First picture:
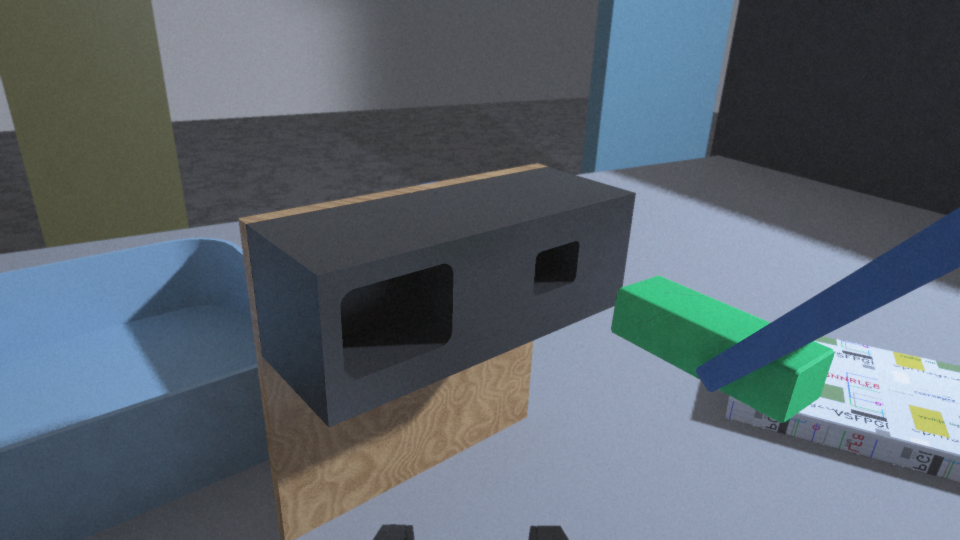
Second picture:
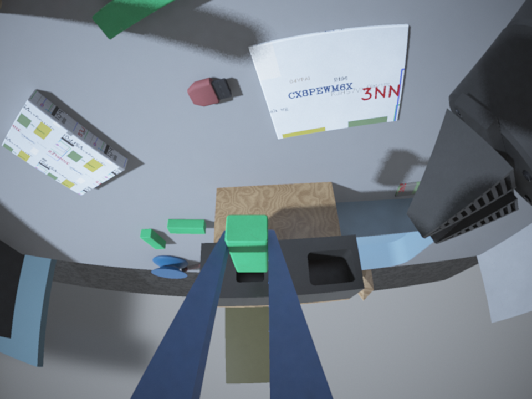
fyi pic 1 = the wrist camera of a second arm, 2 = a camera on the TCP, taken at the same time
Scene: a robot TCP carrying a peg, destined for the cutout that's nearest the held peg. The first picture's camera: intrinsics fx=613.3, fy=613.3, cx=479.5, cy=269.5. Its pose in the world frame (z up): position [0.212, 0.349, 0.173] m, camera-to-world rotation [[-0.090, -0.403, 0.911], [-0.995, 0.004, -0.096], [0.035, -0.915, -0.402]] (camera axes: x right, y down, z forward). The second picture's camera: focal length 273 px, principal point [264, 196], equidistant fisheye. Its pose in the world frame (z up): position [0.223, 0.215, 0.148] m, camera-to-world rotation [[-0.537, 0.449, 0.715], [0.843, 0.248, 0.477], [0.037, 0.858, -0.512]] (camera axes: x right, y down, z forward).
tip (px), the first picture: [634, 302]
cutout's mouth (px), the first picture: [556, 268]
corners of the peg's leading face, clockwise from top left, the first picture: [617, 289], [657, 276], [650, 315], [610, 330]
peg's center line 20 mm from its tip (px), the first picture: [699, 334]
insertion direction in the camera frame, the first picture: [-0.64, -0.33, 0.69]
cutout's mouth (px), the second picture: [250, 272]
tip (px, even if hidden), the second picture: [252, 261]
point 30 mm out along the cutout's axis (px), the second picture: [245, 259]
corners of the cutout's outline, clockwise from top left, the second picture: [236, 262], [263, 261], [264, 281], [236, 282]
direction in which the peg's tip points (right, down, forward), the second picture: [0.01, 0.52, 0.86]
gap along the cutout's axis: 32.4 mm
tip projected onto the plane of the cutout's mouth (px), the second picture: [256, 275]
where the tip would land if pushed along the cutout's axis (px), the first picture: [547, 264]
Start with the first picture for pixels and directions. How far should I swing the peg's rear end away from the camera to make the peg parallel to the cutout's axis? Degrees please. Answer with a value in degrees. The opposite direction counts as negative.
1
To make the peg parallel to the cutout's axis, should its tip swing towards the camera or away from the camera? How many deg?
towards, 1 degree
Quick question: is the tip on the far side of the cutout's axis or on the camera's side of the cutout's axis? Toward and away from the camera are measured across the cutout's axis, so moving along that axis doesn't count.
camera's side
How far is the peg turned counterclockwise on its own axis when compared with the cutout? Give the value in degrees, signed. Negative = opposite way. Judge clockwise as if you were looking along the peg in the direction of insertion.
-2
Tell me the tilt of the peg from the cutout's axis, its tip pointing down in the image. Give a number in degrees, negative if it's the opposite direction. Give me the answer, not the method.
-1
